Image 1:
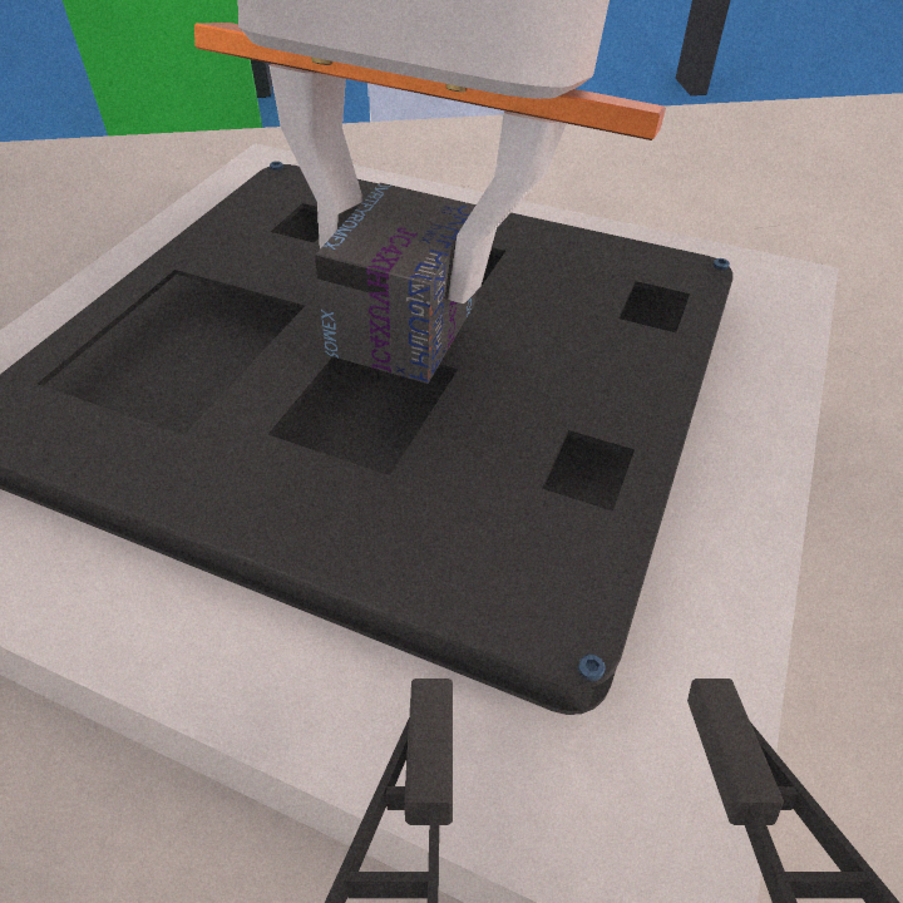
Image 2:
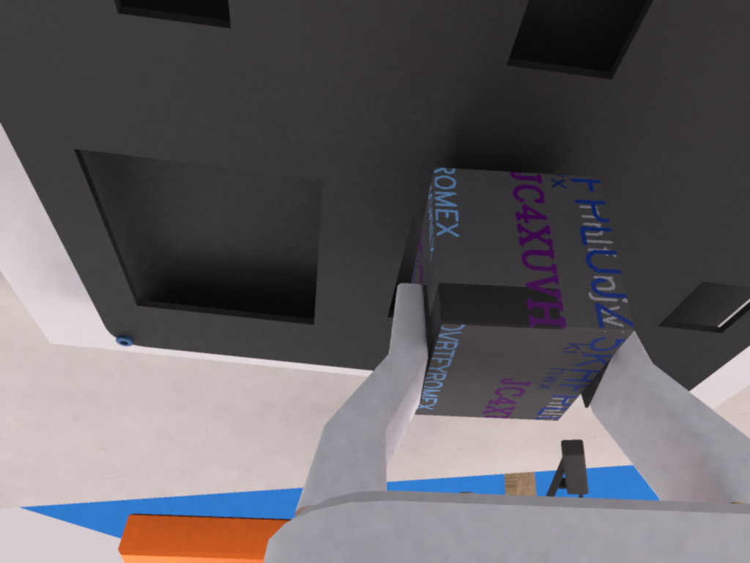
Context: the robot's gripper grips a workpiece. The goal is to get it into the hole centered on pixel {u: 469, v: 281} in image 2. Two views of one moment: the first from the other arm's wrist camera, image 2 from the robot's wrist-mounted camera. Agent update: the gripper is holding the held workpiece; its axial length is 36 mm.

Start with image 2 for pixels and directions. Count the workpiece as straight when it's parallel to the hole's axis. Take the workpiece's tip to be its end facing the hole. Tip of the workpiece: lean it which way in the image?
Right
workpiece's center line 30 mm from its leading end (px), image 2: [505, 351]
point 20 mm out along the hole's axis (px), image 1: [361, 348]
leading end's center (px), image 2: [493, 235]
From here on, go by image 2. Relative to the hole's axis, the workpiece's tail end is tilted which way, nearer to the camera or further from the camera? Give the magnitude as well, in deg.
further, 1°
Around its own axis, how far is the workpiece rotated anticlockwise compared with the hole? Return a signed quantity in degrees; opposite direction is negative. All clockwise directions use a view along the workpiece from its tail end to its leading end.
3
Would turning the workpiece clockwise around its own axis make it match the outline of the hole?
yes
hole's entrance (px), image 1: [367, 400]
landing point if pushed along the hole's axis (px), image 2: [492, 214]
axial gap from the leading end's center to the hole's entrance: 6.2 mm
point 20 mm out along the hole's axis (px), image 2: [471, 346]
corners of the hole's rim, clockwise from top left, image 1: [348, 337], [458, 369], [389, 475], [267, 434]
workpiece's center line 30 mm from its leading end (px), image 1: [403, 247]
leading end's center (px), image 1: [403, 328]
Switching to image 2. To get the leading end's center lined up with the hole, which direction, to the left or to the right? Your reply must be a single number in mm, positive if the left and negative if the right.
6.4
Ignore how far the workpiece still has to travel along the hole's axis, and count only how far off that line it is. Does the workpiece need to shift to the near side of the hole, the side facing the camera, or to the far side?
far
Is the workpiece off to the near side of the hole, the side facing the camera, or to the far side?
near
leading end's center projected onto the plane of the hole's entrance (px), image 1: [404, 343]
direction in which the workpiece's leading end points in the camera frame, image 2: [0.02, -0.84, 0.55]
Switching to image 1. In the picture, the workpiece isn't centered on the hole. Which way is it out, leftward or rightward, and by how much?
Rightward, 13.1 mm
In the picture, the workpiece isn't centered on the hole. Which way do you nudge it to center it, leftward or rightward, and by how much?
Leftward, 13.1 mm
